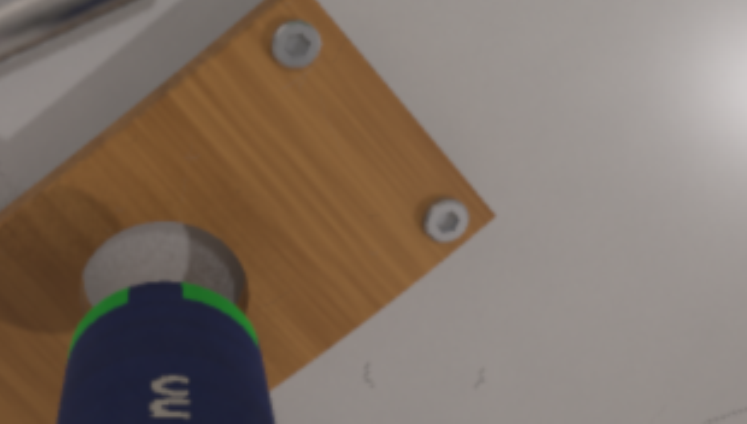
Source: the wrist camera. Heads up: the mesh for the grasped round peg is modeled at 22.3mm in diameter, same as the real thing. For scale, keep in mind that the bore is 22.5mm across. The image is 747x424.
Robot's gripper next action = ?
It's lined up and straight, so slide it straight in.
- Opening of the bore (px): (164, 297)
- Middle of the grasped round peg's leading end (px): (164, 364)
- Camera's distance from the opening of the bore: 13.3 cm
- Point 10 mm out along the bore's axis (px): (164, 332)
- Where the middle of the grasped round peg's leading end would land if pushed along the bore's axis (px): (164, 297)
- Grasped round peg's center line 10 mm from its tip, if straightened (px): (165, 409)
